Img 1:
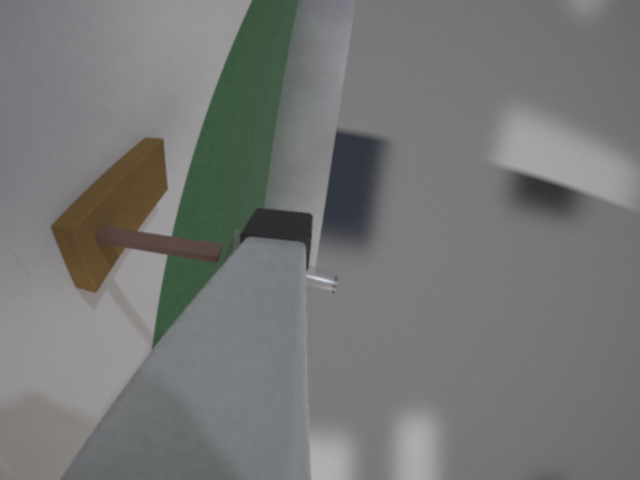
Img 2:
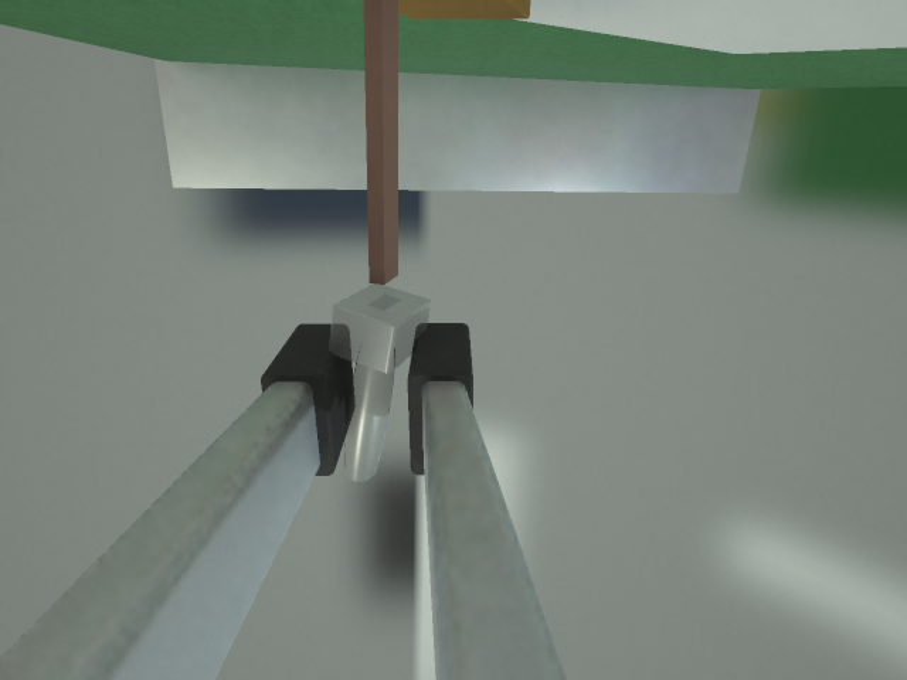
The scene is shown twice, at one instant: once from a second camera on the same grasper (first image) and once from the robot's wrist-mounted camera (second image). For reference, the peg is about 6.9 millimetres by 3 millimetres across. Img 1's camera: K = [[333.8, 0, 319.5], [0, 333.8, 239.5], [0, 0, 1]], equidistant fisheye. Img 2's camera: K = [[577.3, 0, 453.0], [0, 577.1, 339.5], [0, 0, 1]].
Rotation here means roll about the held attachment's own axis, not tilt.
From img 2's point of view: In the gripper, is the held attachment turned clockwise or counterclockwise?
clockwise
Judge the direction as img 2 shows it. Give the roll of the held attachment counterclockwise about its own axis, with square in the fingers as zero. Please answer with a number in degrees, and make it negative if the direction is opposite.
-20
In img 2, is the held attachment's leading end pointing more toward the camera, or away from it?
toward
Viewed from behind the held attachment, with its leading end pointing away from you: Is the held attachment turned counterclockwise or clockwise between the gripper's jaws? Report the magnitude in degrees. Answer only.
20° counterclockwise
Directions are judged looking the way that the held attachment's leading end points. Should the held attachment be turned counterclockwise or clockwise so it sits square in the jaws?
clockwise
